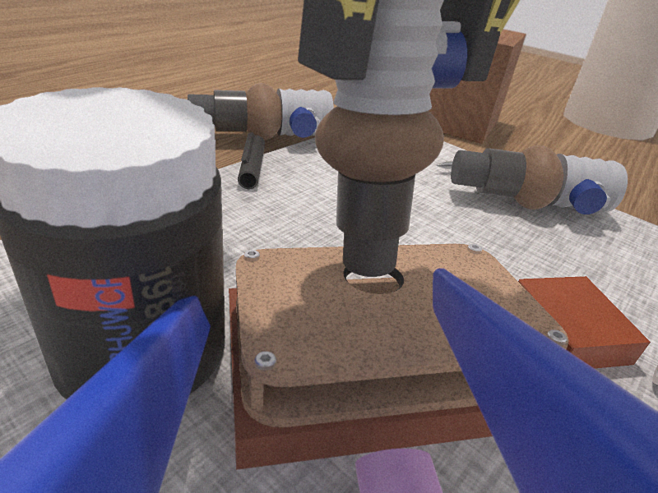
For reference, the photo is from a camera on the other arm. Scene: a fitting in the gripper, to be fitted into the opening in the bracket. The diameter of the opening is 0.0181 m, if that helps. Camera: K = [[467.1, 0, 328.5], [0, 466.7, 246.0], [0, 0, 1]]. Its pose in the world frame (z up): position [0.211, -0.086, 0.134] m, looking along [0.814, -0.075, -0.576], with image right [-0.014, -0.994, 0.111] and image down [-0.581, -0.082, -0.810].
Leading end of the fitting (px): (369, 263)
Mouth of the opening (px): (373, 276)
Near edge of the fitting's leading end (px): (366, 276)
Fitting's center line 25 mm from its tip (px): (374, 192)
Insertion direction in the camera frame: [-0.09, 0.86, 0.49]
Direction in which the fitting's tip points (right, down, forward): [-0.03, 0.88, 0.47]
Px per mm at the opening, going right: 3.1
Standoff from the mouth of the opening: 0.003 m
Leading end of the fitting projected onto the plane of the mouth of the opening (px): (367, 271)
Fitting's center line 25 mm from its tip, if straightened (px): (380, 193)
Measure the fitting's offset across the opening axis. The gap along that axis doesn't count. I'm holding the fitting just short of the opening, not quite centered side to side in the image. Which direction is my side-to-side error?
Leftward.
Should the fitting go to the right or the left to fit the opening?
It should go to the right.
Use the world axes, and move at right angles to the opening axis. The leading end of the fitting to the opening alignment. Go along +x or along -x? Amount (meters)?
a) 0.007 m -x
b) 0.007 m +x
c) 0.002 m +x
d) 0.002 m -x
d
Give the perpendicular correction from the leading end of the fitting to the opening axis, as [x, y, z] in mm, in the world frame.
[-2.5, -1.7, 0.3]
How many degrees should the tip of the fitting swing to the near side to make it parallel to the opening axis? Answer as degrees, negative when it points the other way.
-1
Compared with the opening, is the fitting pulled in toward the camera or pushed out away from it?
Pushed out
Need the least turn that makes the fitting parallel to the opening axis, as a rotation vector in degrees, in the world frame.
[3, -2, 0]
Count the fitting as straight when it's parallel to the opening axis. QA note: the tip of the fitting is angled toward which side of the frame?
Right
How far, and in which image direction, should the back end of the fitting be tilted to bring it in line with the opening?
4° to the right
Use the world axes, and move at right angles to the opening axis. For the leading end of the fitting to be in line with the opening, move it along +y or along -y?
-y
